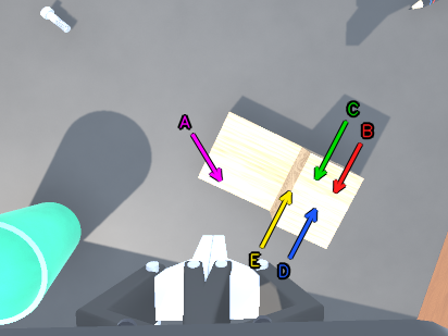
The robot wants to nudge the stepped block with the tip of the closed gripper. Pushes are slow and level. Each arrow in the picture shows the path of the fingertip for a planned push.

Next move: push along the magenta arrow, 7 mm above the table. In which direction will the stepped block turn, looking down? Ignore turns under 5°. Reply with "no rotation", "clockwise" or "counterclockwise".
counterclockwise
